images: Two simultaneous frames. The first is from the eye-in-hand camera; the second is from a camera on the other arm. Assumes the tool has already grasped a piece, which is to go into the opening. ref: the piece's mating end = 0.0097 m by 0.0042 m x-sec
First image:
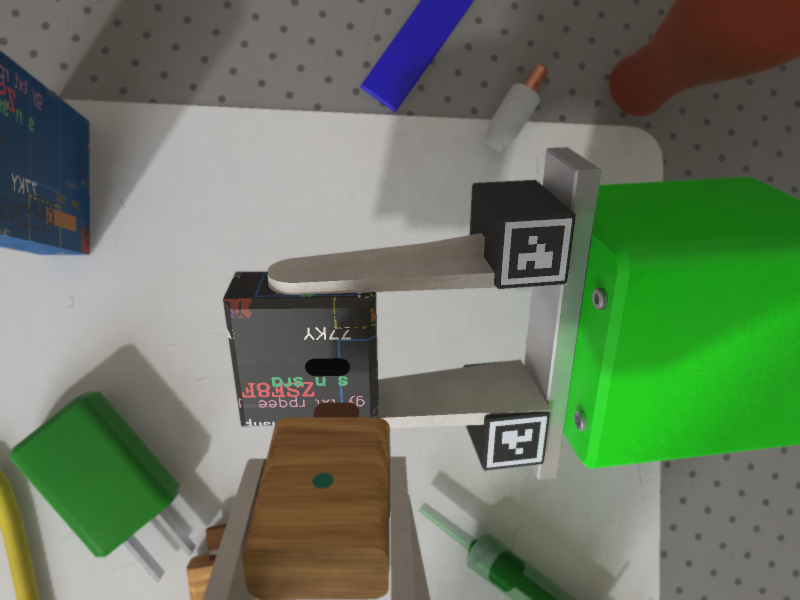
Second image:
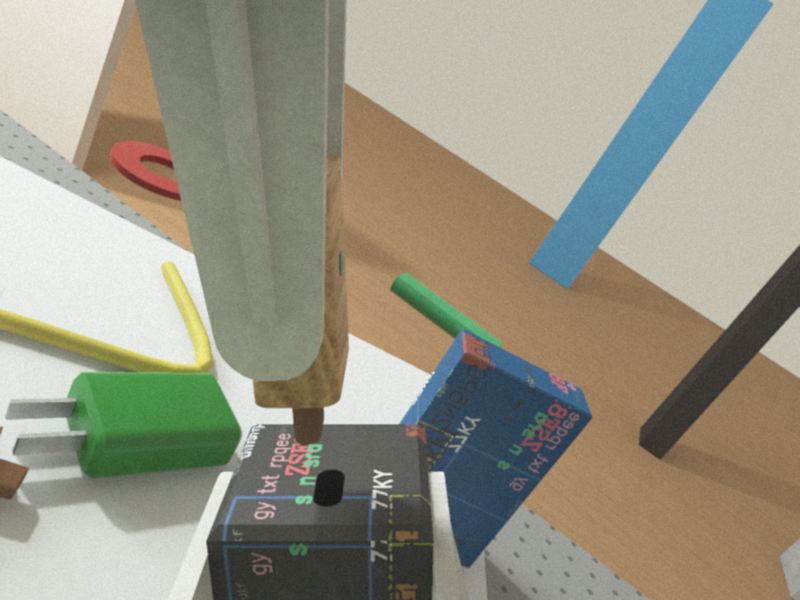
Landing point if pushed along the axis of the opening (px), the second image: [313, 497]
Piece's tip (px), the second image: [310, 429]
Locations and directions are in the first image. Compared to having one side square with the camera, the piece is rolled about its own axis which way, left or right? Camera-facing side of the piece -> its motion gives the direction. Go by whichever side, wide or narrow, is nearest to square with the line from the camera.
Left
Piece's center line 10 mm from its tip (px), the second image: [306, 372]
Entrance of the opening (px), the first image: [327, 367]
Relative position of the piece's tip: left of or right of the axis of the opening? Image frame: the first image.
Right
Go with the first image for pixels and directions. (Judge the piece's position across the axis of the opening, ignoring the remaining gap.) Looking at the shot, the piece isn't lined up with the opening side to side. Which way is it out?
Right
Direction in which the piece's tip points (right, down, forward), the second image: [0.02, 0.94, 0.33]
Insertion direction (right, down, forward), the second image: [0.00, 0.94, 0.34]
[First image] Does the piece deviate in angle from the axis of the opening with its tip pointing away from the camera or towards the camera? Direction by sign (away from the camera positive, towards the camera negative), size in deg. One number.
-1
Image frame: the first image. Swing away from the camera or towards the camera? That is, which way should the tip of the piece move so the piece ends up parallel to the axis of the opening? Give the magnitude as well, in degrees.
Away, 1°
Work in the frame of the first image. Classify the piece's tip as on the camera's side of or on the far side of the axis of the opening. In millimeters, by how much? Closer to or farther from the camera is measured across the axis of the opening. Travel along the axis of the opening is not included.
Far side, 1.9 mm
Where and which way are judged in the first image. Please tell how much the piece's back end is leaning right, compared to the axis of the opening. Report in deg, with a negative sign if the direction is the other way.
-1
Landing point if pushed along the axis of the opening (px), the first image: [340, 375]
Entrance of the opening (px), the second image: [329, 487]
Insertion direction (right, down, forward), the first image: [-0.01, -0.46, 0.89]
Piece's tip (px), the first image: [337, 409]
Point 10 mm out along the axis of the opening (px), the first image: [324, 392]
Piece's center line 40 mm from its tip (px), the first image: [317, 564]
